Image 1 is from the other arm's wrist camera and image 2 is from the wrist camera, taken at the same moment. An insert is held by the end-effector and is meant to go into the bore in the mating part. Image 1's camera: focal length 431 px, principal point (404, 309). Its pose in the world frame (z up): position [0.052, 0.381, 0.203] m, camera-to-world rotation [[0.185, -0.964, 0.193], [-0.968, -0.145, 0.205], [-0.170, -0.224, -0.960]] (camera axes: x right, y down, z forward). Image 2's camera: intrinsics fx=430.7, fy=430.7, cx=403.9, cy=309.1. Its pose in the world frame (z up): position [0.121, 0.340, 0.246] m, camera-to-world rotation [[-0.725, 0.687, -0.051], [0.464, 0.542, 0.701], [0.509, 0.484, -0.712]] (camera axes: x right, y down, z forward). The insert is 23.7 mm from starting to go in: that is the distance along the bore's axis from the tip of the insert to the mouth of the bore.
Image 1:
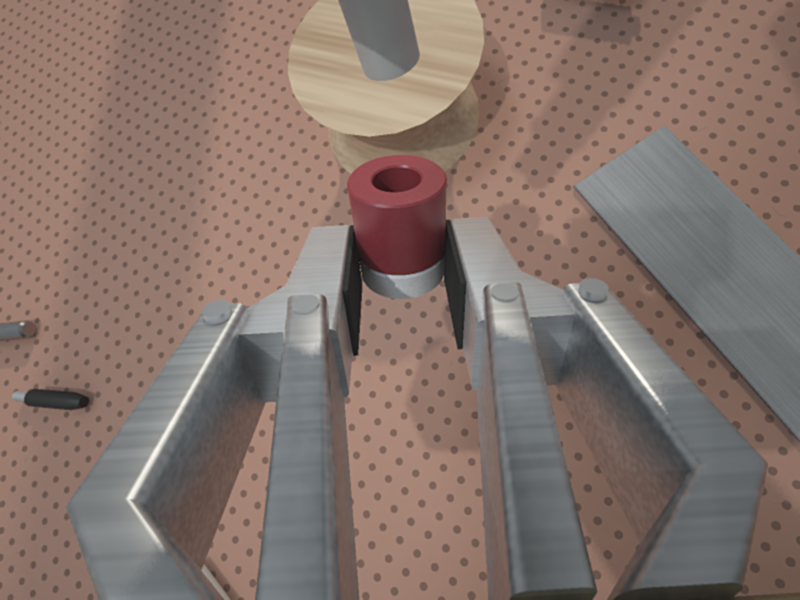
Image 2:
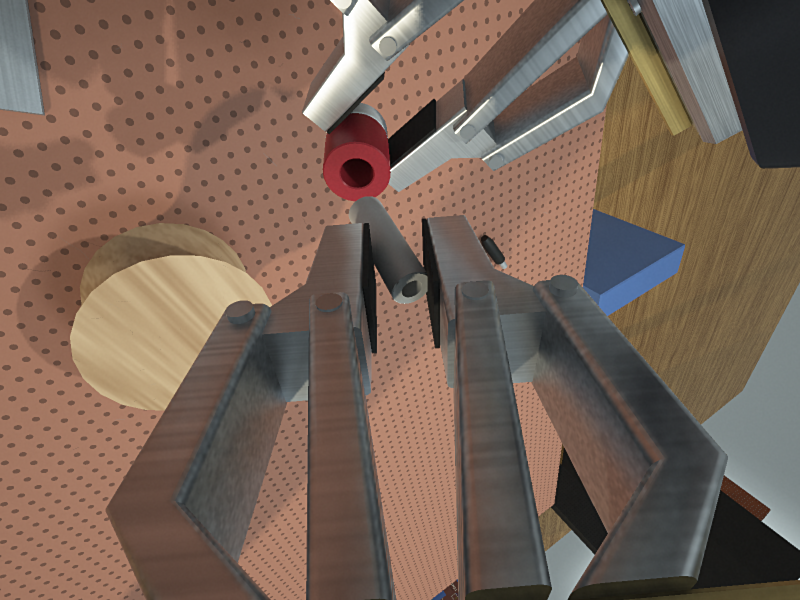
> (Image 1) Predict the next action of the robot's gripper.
Swing the insert's rear end 12 deg right and 15 deg to the far side, pivoting on its tip. Move the insert 4.3 mm to the far side. Then push it straight in.
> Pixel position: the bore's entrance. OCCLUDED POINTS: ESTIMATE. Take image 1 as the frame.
(396, 178)
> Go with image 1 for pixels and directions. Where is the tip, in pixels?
(391, 61)
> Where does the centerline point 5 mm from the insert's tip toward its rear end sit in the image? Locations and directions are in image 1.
(382, 30)
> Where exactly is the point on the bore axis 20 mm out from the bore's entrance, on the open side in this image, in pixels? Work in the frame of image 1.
(389, 76)
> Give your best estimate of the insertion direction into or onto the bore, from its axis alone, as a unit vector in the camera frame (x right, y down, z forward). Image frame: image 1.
[0.05, 0.68, 0.73]
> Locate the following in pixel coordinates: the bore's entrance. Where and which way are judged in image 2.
(357, 174)
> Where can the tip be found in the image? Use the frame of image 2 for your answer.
(365, 212)
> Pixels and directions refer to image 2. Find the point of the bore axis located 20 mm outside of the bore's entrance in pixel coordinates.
(356, 214)
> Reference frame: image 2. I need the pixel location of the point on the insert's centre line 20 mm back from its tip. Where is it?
(393, 257)
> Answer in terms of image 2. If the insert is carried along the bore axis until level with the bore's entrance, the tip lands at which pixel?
(364, 164)
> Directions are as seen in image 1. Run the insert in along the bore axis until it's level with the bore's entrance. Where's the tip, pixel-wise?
(399, 188)
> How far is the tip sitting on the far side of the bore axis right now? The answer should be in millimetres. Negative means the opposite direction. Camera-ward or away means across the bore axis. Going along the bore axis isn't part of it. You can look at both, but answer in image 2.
-3.6
